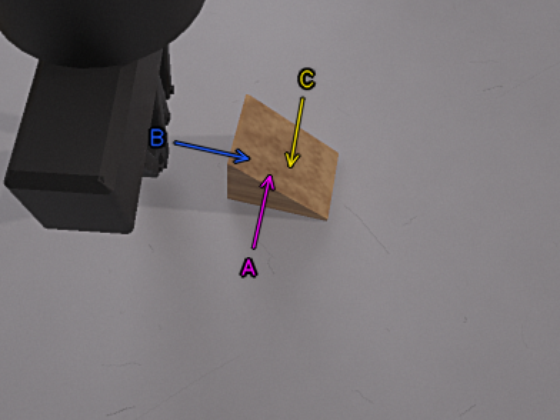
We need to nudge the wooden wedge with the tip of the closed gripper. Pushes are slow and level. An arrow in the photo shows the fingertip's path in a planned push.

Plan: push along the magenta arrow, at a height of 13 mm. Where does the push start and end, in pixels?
From (253, 247) to (269, 176)

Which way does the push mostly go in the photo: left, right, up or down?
up

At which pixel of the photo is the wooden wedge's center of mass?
(271, 161)

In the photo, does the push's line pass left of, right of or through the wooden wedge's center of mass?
Through it

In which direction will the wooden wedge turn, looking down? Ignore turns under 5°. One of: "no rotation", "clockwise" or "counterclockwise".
no rotation
